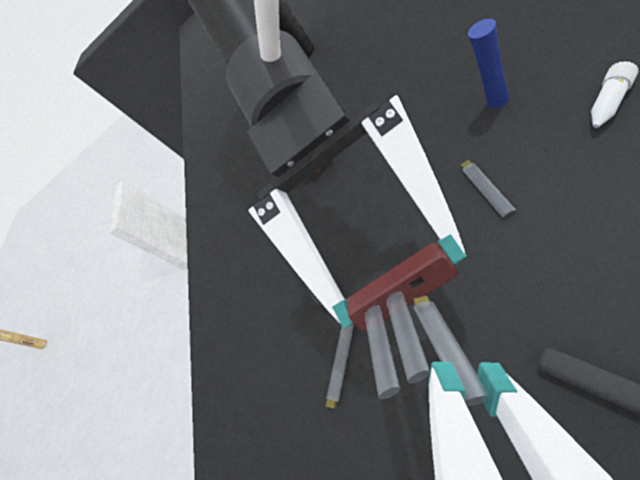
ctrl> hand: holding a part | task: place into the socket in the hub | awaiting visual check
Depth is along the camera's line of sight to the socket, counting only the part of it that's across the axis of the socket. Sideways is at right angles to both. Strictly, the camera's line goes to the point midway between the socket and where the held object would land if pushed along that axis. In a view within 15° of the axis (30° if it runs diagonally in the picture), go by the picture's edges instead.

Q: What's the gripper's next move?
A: Tilt the part's tail end 4° left and 3° closer to the camera, pivoting on its tip. Twist it 26° counterclockwise, as seen from its tail end. Shift the part 2 mm right and 4 mm closer to the camera. Then push it straight in.

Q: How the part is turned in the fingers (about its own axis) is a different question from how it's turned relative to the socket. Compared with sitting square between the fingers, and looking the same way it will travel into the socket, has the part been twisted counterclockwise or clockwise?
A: counterclockwise

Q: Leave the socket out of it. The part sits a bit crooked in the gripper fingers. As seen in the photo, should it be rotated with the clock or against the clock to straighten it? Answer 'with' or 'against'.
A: with

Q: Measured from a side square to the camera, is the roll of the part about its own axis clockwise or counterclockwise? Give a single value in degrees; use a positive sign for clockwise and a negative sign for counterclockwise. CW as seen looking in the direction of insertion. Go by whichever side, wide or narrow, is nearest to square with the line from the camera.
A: +17
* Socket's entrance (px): (416, 282)
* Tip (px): (420, 299)
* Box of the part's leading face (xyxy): [413, 295, 427, 304]
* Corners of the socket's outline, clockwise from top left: (408, 283), (420, 276), (425, 281), (413, 289)
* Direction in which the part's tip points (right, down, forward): [-0.09, -0.45, 0.89]

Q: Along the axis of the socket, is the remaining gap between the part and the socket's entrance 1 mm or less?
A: No
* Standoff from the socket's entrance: 12 mm
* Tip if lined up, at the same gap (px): (421, 293)
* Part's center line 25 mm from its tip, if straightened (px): (432, 329)
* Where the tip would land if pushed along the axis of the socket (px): (415, 288)
